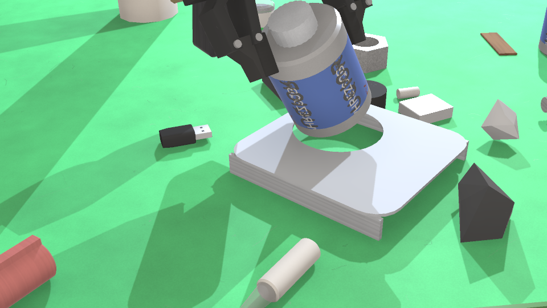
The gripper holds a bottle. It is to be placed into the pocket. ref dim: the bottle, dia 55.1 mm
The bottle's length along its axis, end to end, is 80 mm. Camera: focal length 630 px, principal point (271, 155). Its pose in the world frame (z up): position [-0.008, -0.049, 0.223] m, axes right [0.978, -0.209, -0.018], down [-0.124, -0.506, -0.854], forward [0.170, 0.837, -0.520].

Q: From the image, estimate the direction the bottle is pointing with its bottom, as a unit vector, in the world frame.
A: [0.42, 0.19, -0.89]
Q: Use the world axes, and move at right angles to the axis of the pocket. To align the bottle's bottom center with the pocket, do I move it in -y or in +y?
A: -y
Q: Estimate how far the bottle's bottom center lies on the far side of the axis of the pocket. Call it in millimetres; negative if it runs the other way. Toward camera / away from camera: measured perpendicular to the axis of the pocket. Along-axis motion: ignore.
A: 4.0
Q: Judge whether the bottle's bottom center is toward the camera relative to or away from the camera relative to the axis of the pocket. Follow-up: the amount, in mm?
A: away, 4.0 mm
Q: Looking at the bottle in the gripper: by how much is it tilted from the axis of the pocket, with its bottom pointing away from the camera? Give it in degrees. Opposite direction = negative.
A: 19
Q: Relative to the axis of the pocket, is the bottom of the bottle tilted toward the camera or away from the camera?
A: away
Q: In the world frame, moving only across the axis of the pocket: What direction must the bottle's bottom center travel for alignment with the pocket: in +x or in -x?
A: +x
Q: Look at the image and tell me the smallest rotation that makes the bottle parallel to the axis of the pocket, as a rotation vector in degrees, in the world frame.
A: [-11, 25, 0]
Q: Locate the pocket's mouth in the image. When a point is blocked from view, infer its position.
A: (337, 128)
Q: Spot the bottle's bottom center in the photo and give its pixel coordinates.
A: (332, 107)
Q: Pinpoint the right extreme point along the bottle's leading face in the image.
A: (369, 99)
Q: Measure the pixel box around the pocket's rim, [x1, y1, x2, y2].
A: [292, 107, 383, 151]
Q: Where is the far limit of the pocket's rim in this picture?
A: (338, 108)
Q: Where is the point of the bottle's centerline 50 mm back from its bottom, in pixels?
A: (306, 53)
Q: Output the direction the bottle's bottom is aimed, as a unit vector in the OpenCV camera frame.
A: [0.38, 0.61, 0.69]
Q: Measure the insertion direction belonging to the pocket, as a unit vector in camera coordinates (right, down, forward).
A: [0.02, 0.85, 0.52]
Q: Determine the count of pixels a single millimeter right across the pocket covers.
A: 1.5
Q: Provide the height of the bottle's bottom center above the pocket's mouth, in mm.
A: 13.8 mm
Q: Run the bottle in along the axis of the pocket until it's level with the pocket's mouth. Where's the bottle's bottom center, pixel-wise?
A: (331, 125)
